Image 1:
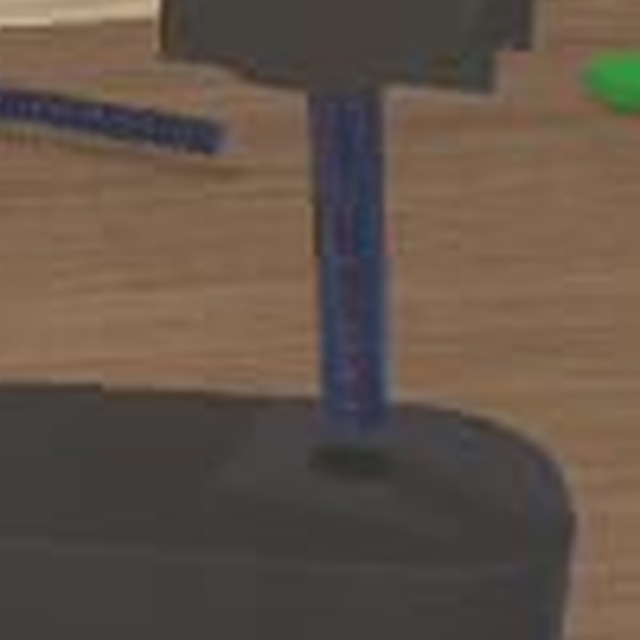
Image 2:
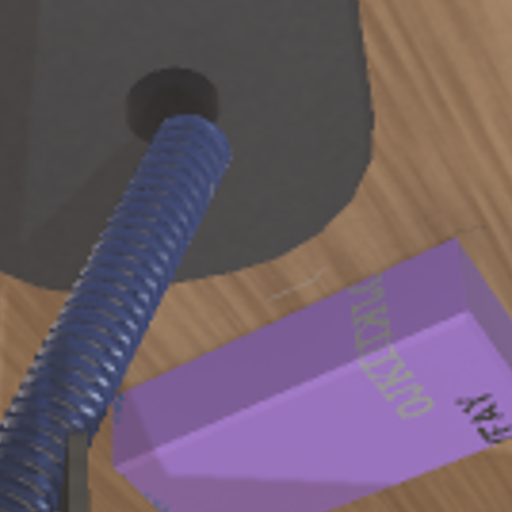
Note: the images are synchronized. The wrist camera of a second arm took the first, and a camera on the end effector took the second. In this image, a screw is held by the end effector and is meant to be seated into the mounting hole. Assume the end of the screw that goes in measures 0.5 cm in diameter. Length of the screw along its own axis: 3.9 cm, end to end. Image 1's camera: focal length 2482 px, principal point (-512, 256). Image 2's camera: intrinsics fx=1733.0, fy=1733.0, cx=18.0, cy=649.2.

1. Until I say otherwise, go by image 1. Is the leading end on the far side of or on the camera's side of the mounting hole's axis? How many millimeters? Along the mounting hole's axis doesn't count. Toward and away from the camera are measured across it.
1 mm to the far side
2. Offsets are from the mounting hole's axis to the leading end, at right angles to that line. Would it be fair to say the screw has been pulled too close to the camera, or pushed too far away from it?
pushed
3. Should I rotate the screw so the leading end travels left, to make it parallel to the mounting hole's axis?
Yes
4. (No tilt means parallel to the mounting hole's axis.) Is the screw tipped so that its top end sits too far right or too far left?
left
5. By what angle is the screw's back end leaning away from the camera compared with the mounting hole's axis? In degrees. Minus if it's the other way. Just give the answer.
-21
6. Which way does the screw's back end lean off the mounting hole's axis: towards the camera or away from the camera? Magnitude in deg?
21 deg towards
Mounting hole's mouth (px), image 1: (351, 462)
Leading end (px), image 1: (355, 411)
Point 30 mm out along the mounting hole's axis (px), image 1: (380, 90)
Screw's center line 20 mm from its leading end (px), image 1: (348, 215)
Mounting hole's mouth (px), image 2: (172, 108)
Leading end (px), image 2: (194, 145)
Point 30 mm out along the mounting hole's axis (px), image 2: (192, 481)
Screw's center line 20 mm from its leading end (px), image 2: (79, 369)
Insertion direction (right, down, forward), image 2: [0.01, -0.83, 0.55]
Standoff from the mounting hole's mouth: 4 mm
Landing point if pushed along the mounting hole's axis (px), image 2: (191, 105)
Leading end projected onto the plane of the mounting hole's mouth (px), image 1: (352, 455)
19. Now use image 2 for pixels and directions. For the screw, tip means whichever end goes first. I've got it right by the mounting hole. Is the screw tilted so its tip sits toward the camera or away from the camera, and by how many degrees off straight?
Tip away from the camera, 3°
